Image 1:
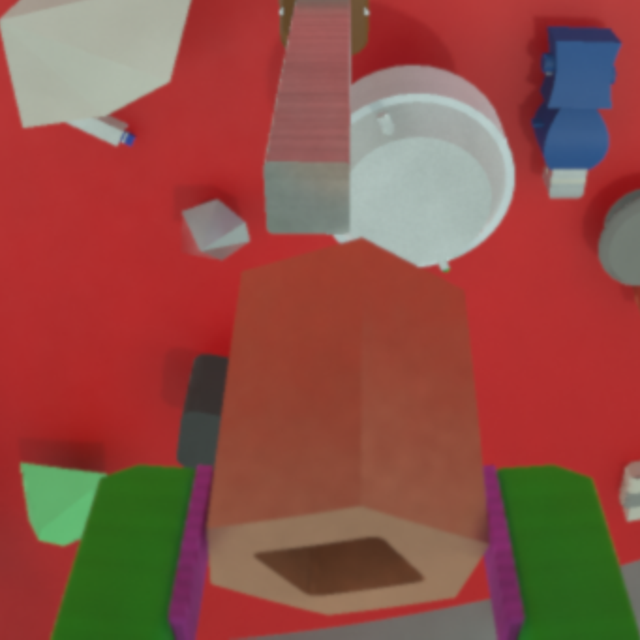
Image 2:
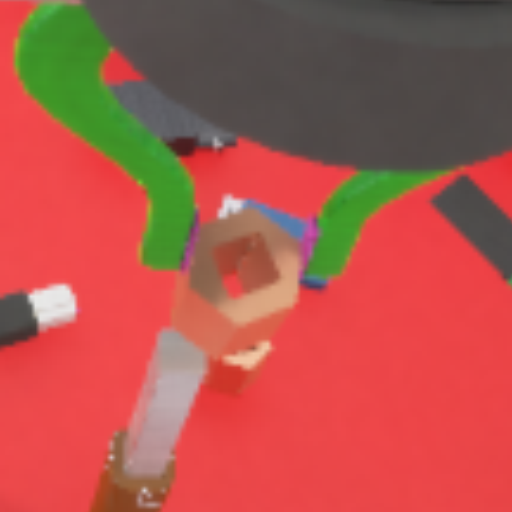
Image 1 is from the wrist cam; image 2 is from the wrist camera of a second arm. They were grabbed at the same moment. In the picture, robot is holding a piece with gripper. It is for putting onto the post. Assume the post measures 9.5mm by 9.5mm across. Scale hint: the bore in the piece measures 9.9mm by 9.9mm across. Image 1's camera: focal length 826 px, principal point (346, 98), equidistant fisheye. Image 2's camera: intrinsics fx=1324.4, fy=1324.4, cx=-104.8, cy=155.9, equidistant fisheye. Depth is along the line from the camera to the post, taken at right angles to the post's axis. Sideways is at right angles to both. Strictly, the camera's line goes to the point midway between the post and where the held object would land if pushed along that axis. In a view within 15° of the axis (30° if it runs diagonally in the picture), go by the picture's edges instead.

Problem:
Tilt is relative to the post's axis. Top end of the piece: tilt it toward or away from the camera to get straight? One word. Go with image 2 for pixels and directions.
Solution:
away
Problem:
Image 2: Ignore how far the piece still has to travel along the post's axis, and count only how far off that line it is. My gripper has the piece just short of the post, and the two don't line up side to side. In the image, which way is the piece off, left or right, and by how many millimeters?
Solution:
Right, 4.2 mm
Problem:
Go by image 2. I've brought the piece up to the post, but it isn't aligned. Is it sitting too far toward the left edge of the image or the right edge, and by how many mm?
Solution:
The right edge, 4.2 mm
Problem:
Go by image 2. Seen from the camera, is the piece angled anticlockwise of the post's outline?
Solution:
Yes
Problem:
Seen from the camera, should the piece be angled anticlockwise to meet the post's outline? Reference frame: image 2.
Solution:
No
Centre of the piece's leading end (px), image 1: (347, 319)
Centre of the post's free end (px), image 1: (307, 198)
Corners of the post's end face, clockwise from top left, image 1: (263, 161), (350, 162), (350, 234), (267, 233)
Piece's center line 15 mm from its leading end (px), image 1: (344, 464)
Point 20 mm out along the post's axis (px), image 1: (298, 314)
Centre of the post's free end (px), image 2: (182, 351)
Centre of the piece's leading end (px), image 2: (222, 305)
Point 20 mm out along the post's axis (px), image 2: (198, 306)
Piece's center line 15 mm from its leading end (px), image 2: (236, 281)
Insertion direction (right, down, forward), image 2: [0.03, 0.56, 0.83]
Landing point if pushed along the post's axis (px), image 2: (204, 352)
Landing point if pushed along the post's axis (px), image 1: (347, 198)
